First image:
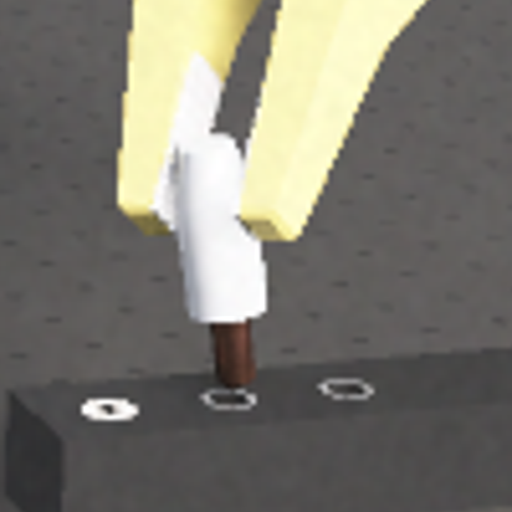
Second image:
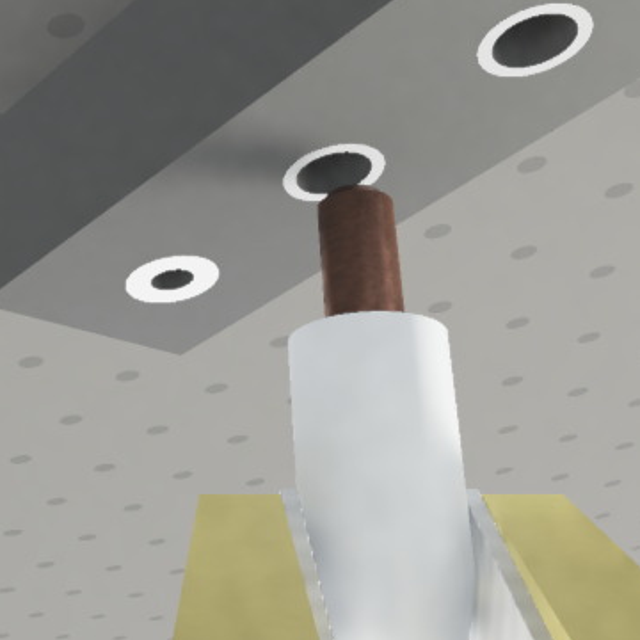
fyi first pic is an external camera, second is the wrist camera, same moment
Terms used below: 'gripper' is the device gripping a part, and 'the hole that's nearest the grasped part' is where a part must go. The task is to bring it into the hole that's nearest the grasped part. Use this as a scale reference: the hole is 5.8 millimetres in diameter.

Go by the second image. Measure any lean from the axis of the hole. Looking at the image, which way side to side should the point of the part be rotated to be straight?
Left
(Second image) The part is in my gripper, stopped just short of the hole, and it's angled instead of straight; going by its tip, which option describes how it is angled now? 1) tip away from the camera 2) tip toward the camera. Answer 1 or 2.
2
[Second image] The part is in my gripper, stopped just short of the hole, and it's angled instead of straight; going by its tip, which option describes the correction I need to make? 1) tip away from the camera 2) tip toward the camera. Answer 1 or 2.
1
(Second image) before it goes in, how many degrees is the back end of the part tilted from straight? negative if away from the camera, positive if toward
-4°
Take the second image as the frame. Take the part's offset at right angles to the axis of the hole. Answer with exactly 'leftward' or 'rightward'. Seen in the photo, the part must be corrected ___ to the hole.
leftward
